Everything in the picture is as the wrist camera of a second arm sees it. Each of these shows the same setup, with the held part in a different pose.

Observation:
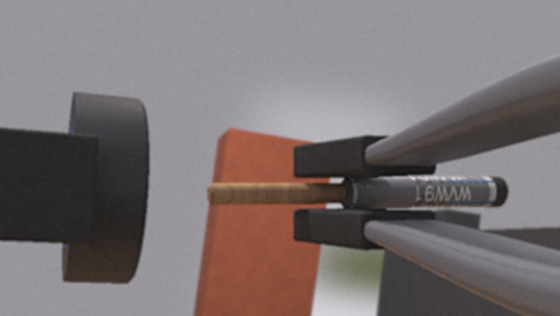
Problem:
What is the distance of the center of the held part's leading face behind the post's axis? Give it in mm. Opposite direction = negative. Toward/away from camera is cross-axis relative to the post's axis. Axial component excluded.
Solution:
-3.4
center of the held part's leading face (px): (133, 192)
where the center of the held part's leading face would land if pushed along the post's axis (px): (212, 191)

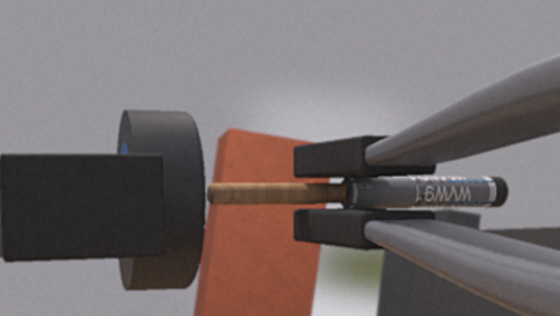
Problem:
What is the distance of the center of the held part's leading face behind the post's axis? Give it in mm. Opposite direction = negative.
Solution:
+0.3
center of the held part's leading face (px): (185, 200)
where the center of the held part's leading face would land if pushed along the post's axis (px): (208, 200)

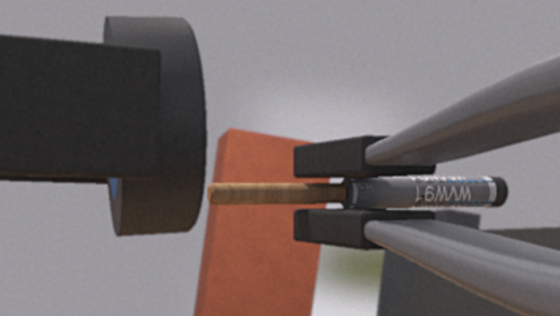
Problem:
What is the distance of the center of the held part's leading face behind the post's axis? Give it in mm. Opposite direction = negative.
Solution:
-22.8
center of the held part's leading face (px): (184, 127)
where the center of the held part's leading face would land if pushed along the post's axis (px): (235, 128)

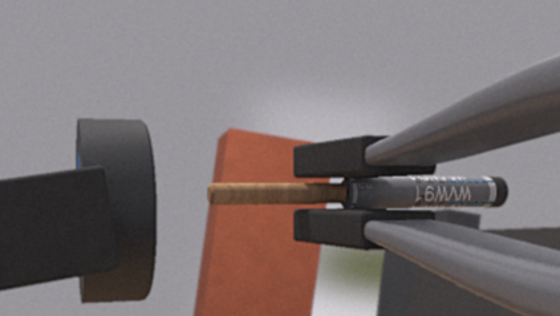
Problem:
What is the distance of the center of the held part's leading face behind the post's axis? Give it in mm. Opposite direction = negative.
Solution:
-0.5
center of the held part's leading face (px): (143, 210)
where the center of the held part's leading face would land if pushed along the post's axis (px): (209, 209)

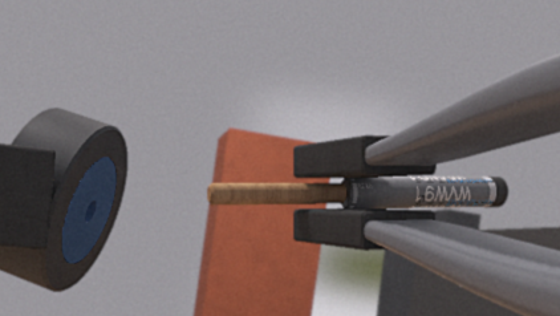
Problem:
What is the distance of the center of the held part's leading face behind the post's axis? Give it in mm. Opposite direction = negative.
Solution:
+6.1
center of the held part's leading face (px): (90, 211)
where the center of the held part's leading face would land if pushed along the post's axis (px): (203, 209)

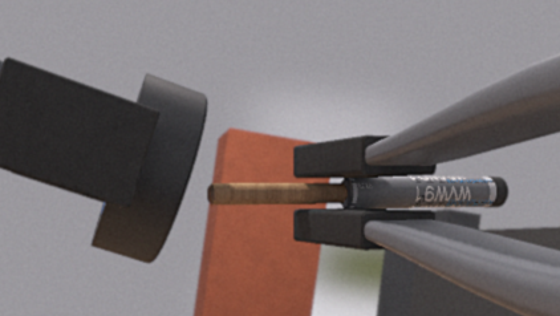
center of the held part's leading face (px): (177, 180)
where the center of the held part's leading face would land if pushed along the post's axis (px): (208, 180)
